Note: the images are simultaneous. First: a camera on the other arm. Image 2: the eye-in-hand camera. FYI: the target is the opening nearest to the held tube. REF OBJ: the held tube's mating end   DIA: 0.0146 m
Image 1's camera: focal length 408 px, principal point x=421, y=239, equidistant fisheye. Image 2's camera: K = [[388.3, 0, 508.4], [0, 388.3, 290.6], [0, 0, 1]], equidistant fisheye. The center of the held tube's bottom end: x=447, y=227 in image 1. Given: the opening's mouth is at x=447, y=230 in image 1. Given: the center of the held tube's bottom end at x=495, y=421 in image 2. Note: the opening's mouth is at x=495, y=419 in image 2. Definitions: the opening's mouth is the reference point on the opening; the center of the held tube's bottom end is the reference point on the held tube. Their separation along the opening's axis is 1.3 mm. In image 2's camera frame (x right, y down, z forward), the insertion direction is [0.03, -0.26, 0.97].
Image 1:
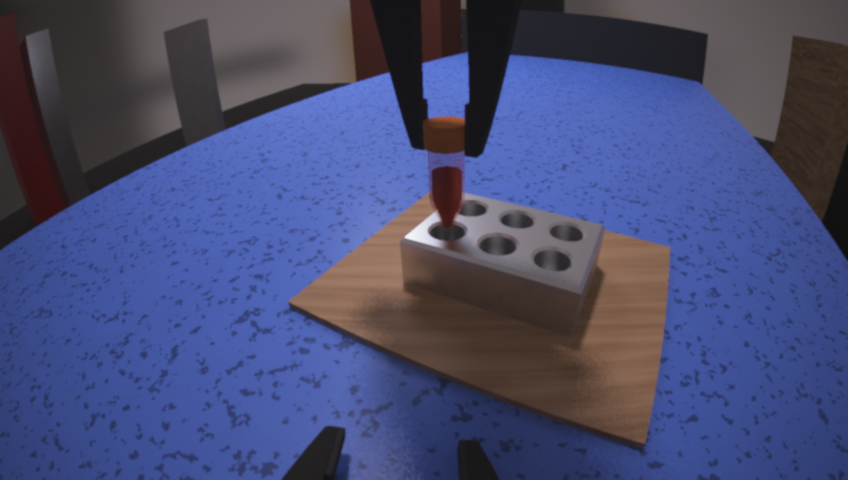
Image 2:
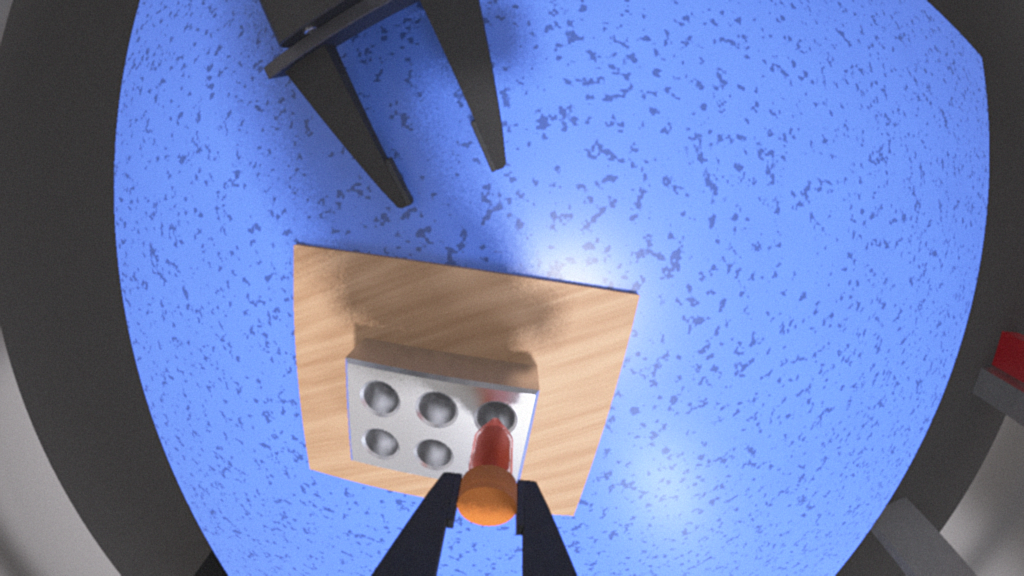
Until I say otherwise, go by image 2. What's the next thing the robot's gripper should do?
It's lined up and straight, so guide it straight in.
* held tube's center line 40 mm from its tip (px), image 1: x=446, y=139
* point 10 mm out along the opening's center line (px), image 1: x=447, y=209
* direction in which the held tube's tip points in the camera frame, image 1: [0.04, 0.85, 0.53]
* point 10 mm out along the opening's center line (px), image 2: x=494, y=434
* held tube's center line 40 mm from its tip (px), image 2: x=488, y=491
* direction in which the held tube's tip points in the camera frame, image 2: [0.02, -0.25, 0.97]
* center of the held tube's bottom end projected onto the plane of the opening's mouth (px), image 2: x=495, y=419
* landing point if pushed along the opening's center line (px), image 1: x=447, y=230
